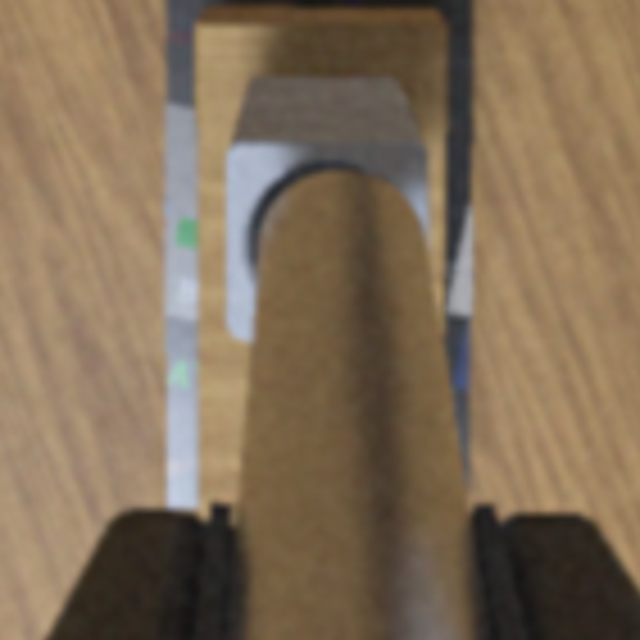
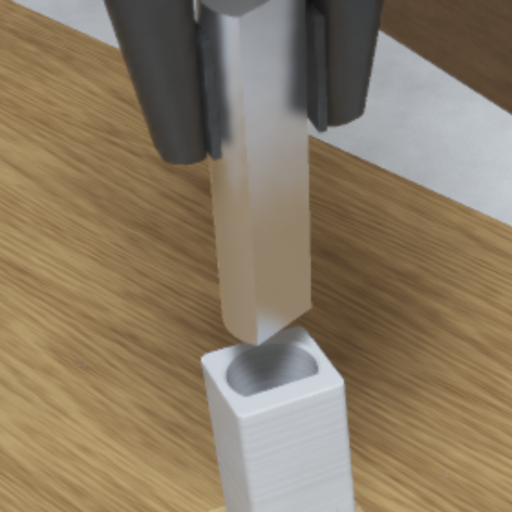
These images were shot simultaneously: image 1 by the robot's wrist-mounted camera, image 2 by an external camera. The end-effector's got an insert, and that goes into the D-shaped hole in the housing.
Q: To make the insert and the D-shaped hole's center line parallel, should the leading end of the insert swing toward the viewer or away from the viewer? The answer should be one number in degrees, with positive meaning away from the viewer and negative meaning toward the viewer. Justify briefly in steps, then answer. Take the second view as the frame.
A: Leading end at [267, 313]
50 mm back along its center line: [256, 108]
If it were straight, that would be at [238, 80]
The difference has a component of 24.9 px toward the viewer
At about 2.7 px/mm, that's 24.9 / 2.7 = 9.2 mm
Its back end leans asin(9.2 / 50) = 11° that way, so its leading end points away from the viewer
Final answer: -11
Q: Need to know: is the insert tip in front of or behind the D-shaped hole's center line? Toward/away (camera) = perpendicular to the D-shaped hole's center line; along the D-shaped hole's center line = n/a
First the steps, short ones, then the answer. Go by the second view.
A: The second view: leading end at [267, 313], D-shaped hole at [271, 368]
The first view: leading end at [342, 248], D-shaped hole at [327, 242]
Let g be the gap along the axis, d the offset away from the second view's camera, and s the offset to the right in the second view
s ≈ 0.5 mm
In the second view it looks 10.9 mm out along the axis: 0.79 g + 0.61 d = 10.9
In the first view it looks 0.7 mm out along the axis: 0.26 g - 0.9 d + 0.36 s = 0.7
Solving: g = 11.6 mm, d = 2.8 mm
Final answer: behind
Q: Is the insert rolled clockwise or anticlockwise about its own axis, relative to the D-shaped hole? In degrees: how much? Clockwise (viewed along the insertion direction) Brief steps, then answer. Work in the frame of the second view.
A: Across its leading end, its midline runs from [234, 336] to [299, 291]
Matched to the D-shaped hole, that would run from [225, 326] to [308, 300]
So it's rolled about 21° anticlockwise
Final answer: anticlockwise, 21°
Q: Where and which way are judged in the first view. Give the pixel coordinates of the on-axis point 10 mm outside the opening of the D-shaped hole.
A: [329, 267]
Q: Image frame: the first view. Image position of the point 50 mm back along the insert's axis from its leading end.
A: [354, 563]
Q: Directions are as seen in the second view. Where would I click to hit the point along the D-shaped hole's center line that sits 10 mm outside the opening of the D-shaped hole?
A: [266, 328]
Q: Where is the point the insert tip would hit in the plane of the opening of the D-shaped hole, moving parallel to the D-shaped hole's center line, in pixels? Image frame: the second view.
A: [273, 360]
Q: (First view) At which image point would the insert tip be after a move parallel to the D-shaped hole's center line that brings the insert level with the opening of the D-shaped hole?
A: [339, 221]
